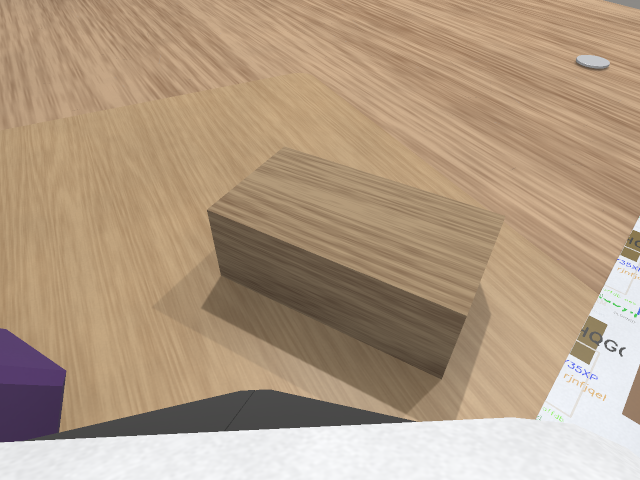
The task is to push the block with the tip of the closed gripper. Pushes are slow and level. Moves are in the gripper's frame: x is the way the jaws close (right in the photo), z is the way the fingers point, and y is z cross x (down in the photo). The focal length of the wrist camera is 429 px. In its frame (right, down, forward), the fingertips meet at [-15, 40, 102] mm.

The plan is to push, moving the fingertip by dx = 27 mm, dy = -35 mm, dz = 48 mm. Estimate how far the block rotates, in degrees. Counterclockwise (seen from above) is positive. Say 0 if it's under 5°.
0
